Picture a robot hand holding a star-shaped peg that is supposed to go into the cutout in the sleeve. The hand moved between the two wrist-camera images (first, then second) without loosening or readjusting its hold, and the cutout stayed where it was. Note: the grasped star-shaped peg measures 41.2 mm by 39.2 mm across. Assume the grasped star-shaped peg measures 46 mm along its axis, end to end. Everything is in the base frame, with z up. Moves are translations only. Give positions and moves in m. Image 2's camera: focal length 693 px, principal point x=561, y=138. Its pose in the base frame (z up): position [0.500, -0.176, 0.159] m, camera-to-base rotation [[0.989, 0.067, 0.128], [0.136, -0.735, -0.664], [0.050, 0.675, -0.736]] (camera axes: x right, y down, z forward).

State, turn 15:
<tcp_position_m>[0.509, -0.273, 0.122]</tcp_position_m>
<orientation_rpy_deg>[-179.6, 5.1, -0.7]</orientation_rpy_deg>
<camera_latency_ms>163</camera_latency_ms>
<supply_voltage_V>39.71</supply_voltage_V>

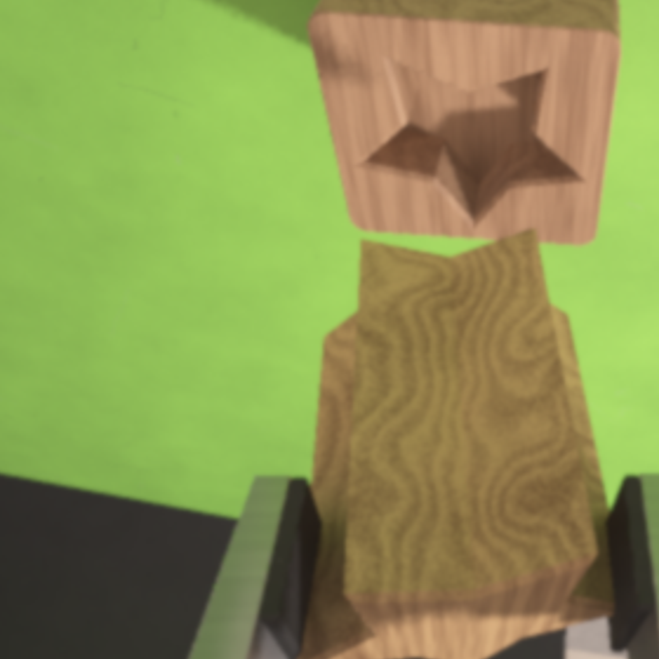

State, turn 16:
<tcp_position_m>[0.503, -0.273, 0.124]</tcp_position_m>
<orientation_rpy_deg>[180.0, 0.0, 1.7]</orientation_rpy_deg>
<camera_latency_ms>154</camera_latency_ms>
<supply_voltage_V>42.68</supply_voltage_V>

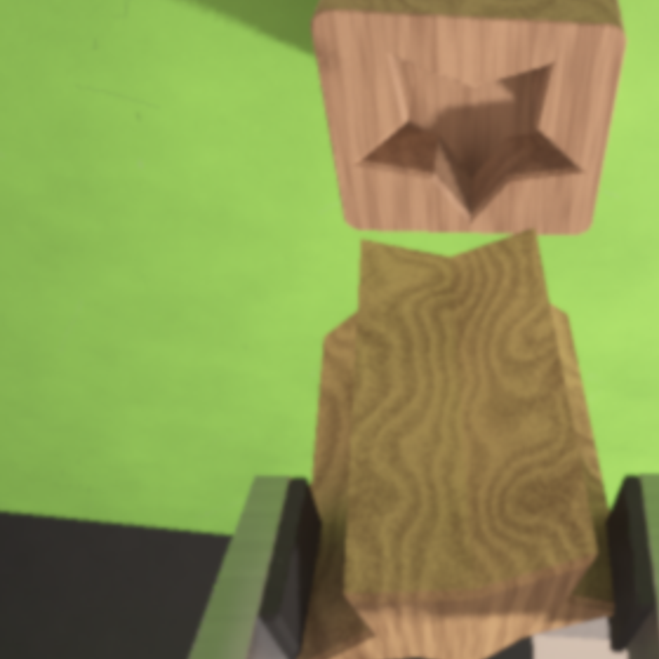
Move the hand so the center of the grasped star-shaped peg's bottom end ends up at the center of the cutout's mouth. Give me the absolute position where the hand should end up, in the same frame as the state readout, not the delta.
[0.505, -0.273, 0.085]

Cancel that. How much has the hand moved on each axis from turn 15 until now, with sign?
[-0.006, 0.000, 0.002]

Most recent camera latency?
154 ms

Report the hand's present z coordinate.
0.124

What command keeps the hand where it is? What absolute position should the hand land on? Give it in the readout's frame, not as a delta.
[0.503, -0.273, 0.124]
